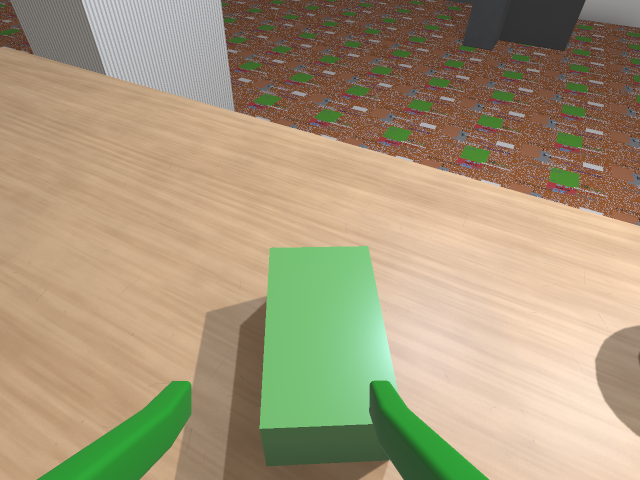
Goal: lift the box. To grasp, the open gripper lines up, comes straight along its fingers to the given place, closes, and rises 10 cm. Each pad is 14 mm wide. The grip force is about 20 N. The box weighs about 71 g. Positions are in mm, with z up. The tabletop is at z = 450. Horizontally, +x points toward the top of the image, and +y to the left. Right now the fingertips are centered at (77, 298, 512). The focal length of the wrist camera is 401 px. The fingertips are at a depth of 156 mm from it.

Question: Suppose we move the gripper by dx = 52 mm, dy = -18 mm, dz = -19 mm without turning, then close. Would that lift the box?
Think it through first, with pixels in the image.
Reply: Open fingertips: (256, 318) and (390, 318)
Their height above the table: 43 mm
Way in: clear.
The fingers overlap it by 10 mm from their tips.
Width at the pads: 60 mm
Once gripped, the pads press on it head-on.
Weight: about 71 g
Center of mass: (323, 343)
The pads can hold that.
Answer: Yes.
